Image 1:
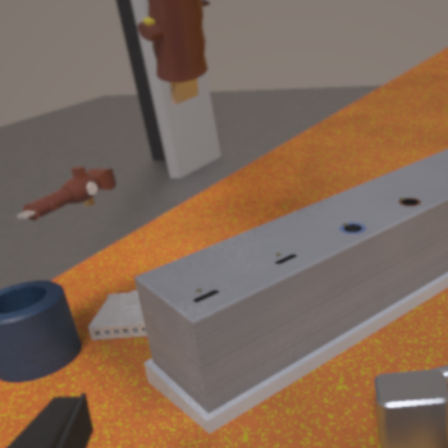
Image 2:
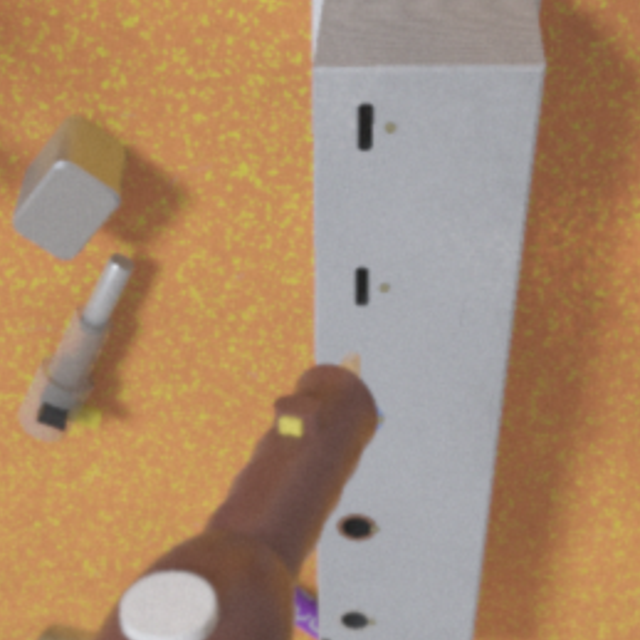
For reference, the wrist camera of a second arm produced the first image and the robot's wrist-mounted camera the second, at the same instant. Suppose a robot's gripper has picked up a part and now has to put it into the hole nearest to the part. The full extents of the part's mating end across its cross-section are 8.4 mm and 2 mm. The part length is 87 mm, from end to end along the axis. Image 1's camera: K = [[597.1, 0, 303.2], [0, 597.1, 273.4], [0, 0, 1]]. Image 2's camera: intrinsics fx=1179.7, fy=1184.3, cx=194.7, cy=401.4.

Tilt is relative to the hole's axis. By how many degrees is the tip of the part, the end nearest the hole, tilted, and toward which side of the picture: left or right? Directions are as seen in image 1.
1.7° to the left
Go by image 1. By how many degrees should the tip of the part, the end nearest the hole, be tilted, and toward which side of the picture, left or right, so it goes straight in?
1.7° to the right
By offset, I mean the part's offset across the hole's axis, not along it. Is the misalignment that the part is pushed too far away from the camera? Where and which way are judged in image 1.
Yes
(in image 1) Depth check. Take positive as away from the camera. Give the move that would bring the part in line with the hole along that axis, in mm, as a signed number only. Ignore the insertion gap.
-2.2
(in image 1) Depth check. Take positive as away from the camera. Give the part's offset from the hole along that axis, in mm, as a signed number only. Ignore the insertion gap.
+2.2
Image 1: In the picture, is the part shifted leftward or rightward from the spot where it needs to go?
It's shifted rightward.
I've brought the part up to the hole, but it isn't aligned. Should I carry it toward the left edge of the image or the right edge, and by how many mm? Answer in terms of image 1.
The left edge, 2.4 mm
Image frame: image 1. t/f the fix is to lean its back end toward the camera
false
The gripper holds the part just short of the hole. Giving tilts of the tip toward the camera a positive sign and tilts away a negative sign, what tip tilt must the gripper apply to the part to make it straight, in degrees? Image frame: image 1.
+16.6°
